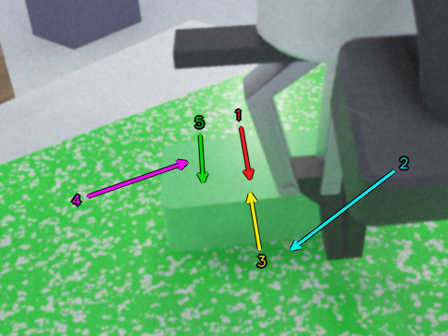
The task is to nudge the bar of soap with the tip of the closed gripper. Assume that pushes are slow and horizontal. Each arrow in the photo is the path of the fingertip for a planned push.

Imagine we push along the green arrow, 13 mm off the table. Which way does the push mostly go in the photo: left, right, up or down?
down

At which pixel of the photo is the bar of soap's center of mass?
(251, 186)

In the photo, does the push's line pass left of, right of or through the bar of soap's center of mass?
Left of it

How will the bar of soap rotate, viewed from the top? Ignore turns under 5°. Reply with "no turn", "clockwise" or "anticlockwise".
anticlockwise
